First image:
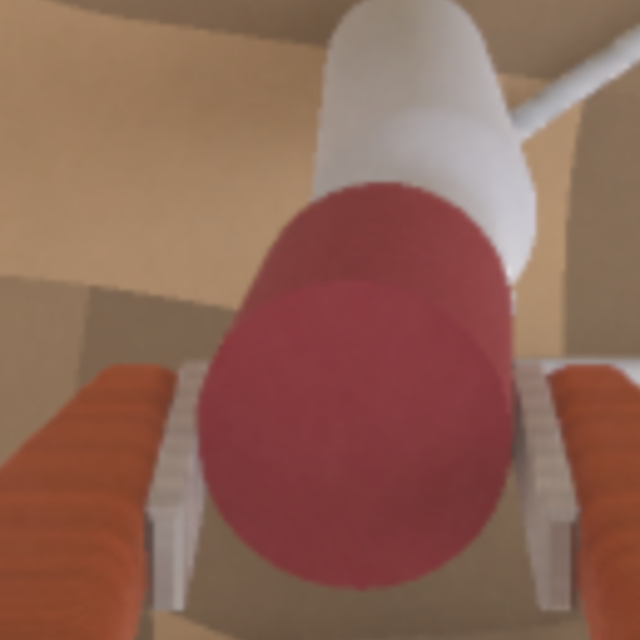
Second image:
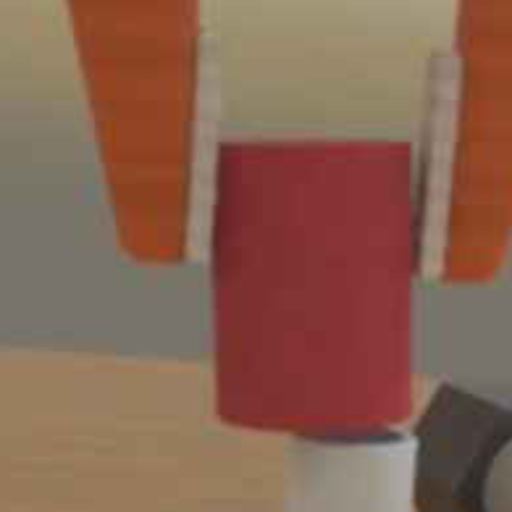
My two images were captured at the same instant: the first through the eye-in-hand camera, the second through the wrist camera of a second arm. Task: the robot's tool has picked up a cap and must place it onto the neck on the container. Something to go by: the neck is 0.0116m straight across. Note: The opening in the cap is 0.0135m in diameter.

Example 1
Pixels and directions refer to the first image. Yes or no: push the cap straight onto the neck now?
No. Swing the cap's tail end 4.5° right and 2.8° farther from the camera, pivoting on its leading end. Move the cap 3.5 mm right and 1.1 mm farther from the camera. Then push it straight on.

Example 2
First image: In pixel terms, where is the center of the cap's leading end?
(383, 306)

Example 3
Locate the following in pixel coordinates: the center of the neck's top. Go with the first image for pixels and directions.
(434, 311)

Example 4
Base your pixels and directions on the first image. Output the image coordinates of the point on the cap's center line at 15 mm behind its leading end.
(366, 378)

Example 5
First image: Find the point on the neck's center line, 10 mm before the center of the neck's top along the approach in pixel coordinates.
(440, 363)

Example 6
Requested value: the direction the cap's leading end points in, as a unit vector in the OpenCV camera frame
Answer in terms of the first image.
[0.08, -0.07, 0.99]

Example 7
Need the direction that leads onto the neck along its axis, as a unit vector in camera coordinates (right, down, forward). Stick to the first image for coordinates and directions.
[0.00, -0.11, 0.99]

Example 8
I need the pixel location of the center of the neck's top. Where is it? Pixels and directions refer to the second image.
(354, 433)

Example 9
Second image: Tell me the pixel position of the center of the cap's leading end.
(314, 416)

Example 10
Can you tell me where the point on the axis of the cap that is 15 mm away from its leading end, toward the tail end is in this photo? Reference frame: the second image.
(312, 251)

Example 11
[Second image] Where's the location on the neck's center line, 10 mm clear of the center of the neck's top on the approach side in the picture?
(362, 325)

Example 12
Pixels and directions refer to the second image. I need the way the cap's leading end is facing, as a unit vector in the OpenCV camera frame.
[0.00, 0.97, 0.23]

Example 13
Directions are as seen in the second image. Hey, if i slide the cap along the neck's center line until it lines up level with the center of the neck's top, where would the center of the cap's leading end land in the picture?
(314, 429)

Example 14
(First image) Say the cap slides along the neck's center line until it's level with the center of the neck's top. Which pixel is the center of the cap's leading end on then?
(383, 300)
